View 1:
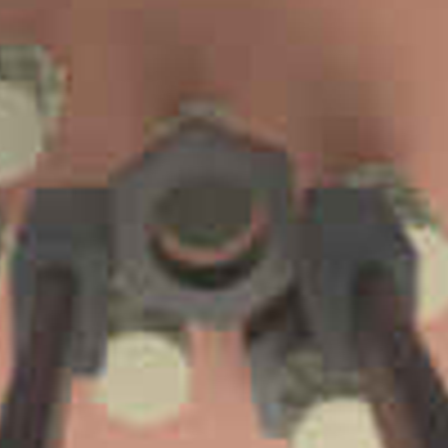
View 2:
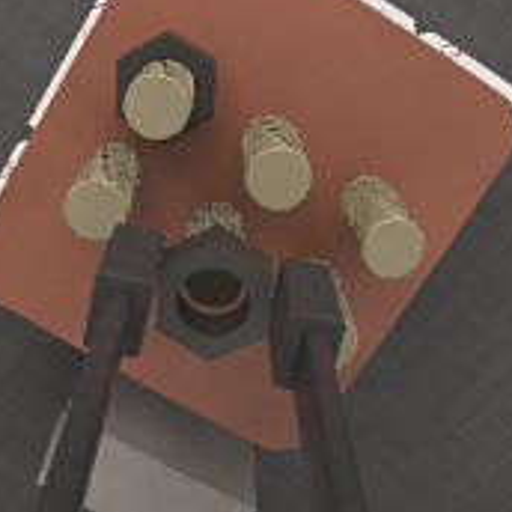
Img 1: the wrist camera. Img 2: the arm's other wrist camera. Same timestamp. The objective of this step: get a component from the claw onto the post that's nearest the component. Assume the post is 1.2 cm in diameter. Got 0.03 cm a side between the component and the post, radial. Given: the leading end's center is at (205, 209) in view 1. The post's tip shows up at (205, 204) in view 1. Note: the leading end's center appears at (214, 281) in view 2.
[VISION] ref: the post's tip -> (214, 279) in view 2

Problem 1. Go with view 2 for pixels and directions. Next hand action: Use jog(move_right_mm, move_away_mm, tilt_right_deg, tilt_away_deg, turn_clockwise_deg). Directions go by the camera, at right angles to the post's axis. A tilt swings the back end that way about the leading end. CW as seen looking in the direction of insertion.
jog(-0.1, 0.2, 0, 0, 0)

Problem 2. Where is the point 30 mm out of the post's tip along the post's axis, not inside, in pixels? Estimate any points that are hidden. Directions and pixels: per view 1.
(213, 283)

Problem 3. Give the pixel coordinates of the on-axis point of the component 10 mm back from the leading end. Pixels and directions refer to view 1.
(207, 233)

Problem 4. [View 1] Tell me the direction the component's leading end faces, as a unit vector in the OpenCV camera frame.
[0.00, -0.25, 0.97]

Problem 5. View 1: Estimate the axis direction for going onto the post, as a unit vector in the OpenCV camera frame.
[0.00, -0.25, 0.97]

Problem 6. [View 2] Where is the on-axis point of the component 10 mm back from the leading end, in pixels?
(213, 302)

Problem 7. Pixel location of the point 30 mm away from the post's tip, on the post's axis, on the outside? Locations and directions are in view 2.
(210, 350)

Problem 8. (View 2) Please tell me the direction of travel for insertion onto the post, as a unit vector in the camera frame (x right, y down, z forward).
[0.04, -0.27, 0.96]

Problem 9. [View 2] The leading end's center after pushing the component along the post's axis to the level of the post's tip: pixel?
(214, 278)

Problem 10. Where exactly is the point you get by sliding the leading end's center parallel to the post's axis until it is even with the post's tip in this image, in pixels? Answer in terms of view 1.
(204, 206)

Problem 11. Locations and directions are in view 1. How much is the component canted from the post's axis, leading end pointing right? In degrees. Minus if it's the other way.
0
